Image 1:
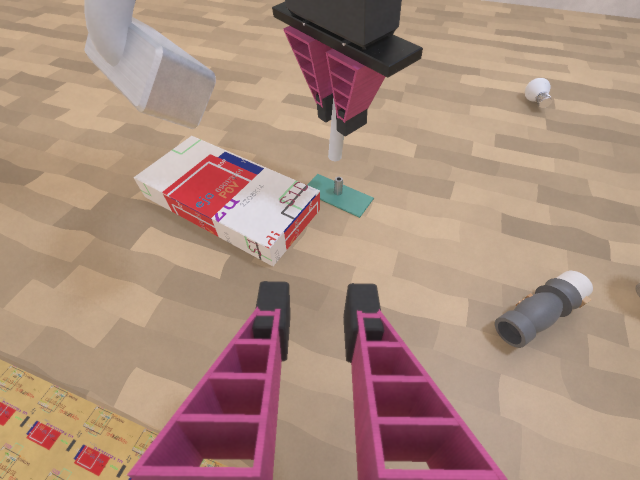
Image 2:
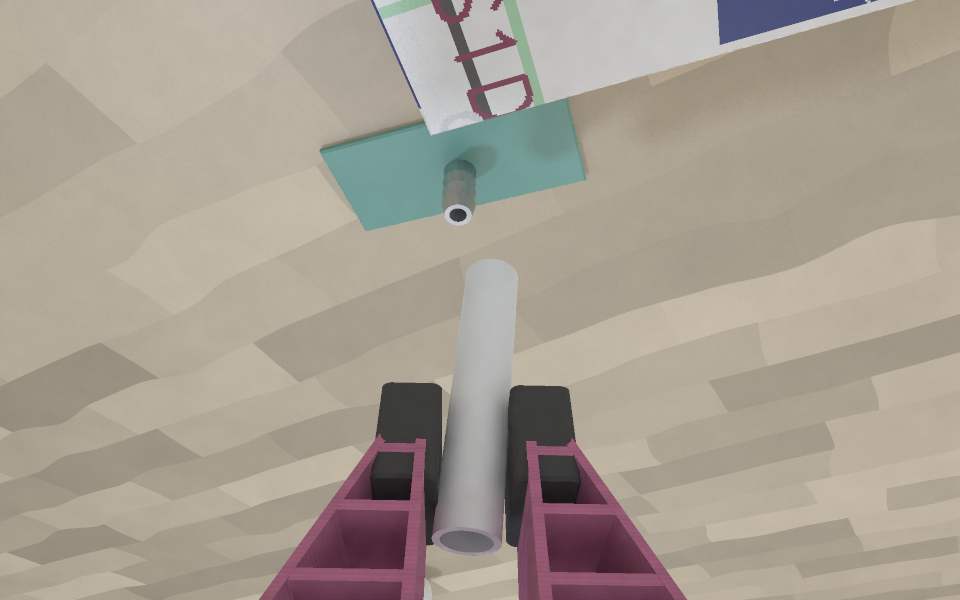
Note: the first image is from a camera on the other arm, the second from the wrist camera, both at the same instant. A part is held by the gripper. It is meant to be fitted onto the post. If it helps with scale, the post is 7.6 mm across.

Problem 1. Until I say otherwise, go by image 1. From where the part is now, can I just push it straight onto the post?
No. Swing the part's tail end 3° left and 3° away from the camera, pivoting on its leading end. Move the part 4.2 mm right and 6.1 mm towards the camera. Then slide it straight on.
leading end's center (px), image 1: (334, 156)
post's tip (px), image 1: (338, 179)
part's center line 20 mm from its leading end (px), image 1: (337, 135)
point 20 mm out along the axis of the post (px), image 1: (340, 158)
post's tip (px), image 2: (458, 215)
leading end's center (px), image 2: (492, 276)
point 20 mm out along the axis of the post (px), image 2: (455, 283)
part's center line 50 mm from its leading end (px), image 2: (469, 515)
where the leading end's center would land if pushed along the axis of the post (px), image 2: (491, 219)
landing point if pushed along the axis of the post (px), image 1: (334, 173)
